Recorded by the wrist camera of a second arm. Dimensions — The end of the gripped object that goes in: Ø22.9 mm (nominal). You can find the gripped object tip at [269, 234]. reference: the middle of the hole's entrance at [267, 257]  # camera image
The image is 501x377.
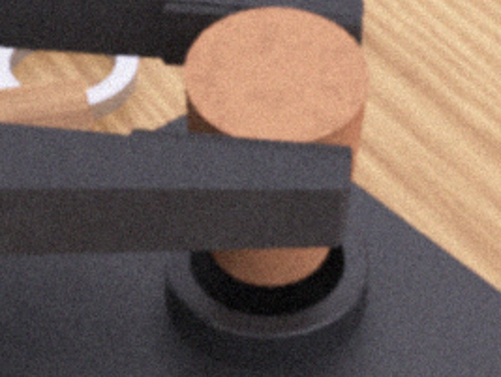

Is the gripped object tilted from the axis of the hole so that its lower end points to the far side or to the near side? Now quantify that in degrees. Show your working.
If it were straight, the gripped object would be seen about 45° from end-on
It's seen about 37° from end-on
Its top leans 45 - 37 = 8° to the near side, so its lower end points to the far side
=> 8 degrees to the far side

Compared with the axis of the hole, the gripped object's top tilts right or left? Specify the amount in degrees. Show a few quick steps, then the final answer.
Lower end at [269, 234]
30 mm back along its center line: [275, 96]
If it were straight, that would be at [275, 73]
The difference has a component of 1.1 px right
At about 7.48 px/mm, that's 1.1 / 7.48 = 0.1 mm
Its top leans asin(0.1 / 30) = 0° that way
=> 0 degrees

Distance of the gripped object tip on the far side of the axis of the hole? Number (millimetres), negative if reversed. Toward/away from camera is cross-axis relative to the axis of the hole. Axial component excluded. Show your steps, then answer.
Lower end at [269, 234], hole at [267, 257]
Gap along the axis ≈ 6.8 mm
Pushed straight in, it lands at [267, 267]
Its miss has a component of 10.1 px to the near side
Scale that way ≈ 4.89 px/mm
Offset = 10.1 / 4.89 = 2.1 mm
=> -2.1

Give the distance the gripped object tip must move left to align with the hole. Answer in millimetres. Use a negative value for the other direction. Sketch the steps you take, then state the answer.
Lower end at [269, 234], hole at [267, 257]
Gap along the axis ≈ 6.8 mm
Pushed straight in, it lands at [267, 267]
Its miss has a component of 0.7 px right
Scale that way ≈ 6.74 px/mm
Offset = 0.7 / 6.74 = 0.1 mm
=> +0.1
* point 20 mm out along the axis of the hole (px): [271, 157]
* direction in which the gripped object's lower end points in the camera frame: [-0.05, 0.73, 0.68]
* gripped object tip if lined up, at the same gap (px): [268, 224]
